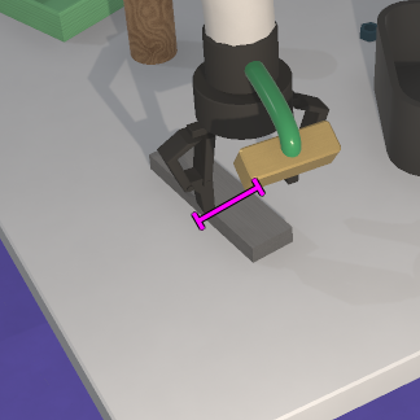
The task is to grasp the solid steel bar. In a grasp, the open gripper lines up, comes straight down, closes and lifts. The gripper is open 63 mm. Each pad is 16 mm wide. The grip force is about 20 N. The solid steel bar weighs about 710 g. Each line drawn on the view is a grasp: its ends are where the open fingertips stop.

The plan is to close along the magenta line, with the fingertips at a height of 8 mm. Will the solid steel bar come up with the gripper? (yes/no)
yes
